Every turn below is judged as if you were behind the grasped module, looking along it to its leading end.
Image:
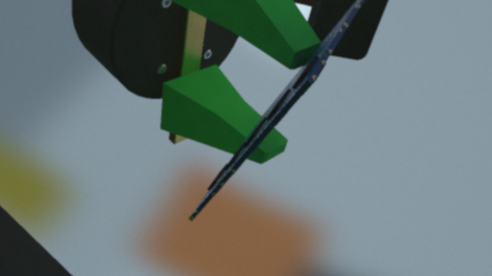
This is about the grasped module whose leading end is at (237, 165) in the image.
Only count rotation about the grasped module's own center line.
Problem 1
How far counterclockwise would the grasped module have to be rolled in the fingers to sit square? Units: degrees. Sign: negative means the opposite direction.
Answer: -19
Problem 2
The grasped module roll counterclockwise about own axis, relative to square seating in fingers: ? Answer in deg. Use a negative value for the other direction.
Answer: +19
